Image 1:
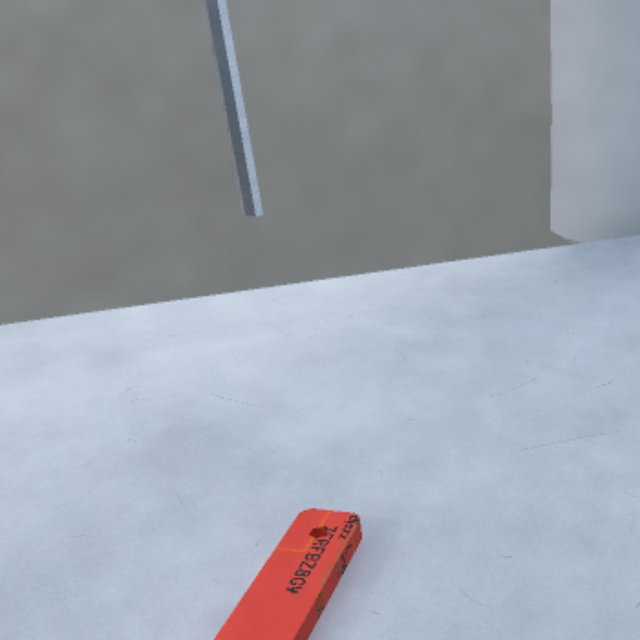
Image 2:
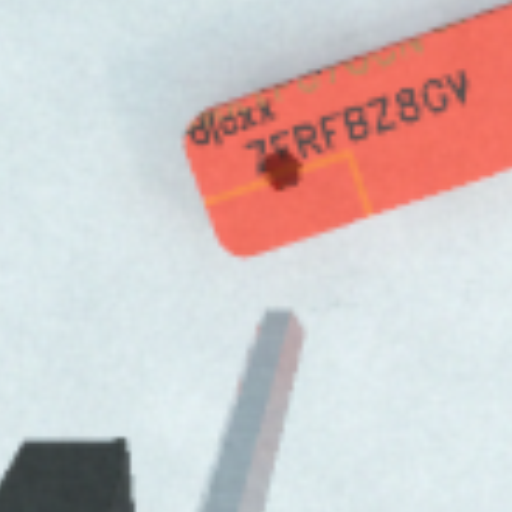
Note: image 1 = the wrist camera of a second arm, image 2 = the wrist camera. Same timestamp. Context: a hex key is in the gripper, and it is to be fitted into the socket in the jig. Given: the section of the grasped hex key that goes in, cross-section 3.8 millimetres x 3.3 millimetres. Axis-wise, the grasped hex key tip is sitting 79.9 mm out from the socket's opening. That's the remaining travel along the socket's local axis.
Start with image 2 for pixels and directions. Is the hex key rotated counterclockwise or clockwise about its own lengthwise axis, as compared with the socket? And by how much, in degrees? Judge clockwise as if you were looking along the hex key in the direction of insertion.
Hard to tell from this view: somewhere between 35° clockwise and 3° clockwise. I'd look again from closer, or from another side.
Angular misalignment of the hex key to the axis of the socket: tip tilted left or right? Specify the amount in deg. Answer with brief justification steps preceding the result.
Tip at x=280, y=331
30 mm back along its center line: x=243, y=461
If it were straight, that would be at x=244, y=442
The difference has a component of 1.5 px left
At about 16.8 px/mm, that's 1.5 / 16.8 = 0.1 mm
Its back end leans asin(0.1 / 30) = 0° that way
=> 0°
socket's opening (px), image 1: x=318, y=532
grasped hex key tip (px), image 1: x=253, y=215
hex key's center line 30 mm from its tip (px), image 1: x=222, y=44
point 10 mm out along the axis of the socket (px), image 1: x=314, y=499
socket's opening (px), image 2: x=281, y=170
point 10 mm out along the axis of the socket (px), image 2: x=275, y=184
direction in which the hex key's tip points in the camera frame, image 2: [0.02, -0.40, 0.92]
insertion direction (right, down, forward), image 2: [0.02, -0.37, 0.93]
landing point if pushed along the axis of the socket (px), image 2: x=331, y=171
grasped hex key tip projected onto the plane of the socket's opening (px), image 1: x=303, y=544
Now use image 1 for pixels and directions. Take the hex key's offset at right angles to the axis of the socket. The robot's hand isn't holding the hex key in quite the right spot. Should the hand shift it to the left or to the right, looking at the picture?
It should shift it to the right.
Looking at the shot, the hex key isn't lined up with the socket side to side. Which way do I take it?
Right
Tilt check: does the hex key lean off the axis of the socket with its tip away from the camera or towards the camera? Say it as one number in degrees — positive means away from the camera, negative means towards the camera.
-2
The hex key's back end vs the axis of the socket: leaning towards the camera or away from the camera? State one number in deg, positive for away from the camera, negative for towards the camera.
+2
